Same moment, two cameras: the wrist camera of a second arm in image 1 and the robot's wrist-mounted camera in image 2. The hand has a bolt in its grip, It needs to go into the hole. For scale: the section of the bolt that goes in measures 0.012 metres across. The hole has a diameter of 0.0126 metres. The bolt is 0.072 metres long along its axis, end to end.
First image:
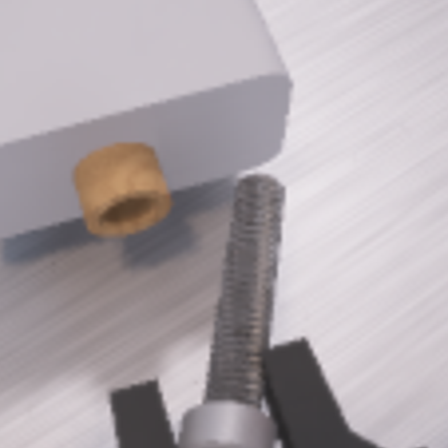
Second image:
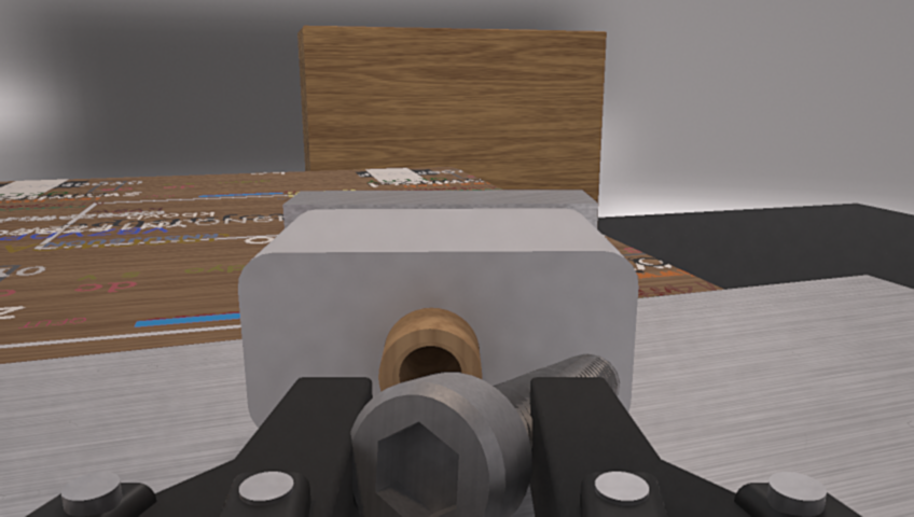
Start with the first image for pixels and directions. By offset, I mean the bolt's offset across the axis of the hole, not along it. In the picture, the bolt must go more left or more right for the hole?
More left
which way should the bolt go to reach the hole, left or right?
left
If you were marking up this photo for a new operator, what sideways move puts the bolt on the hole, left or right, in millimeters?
Left, 31 mm
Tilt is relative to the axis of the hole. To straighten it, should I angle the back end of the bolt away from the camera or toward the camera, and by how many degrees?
Away from the camera, 20 degrees
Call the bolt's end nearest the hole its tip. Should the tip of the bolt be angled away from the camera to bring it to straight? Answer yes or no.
no
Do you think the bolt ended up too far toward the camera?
No
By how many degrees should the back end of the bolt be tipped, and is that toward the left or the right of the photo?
22°, toward the right.
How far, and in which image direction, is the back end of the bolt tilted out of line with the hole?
22° to the left
